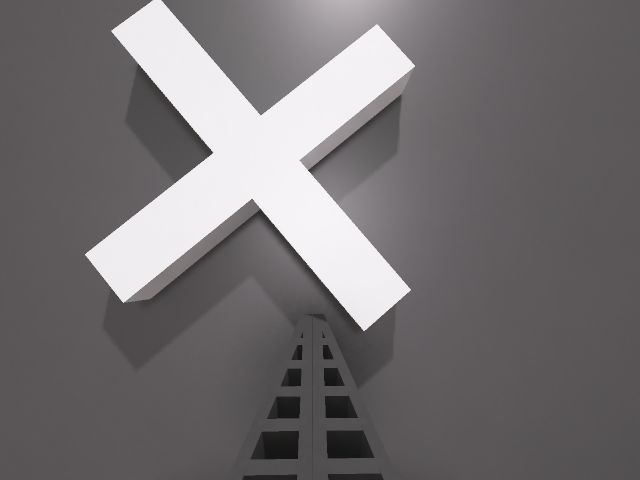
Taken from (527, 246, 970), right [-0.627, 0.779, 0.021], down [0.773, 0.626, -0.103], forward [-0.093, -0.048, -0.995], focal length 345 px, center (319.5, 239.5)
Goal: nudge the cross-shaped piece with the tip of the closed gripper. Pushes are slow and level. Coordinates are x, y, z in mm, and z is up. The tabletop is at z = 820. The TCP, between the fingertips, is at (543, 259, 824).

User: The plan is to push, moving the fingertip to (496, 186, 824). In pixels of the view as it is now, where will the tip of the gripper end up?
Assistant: (250, 132)

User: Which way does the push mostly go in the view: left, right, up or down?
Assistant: up

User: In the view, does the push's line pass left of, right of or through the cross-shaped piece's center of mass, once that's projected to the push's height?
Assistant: Through it

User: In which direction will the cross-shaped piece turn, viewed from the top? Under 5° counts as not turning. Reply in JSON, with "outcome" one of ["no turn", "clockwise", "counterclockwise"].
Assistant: {"outcome": "no turn"}

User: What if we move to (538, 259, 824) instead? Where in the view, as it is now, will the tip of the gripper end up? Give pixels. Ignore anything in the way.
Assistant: (319, 315)

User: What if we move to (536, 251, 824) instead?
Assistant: (307, 298)
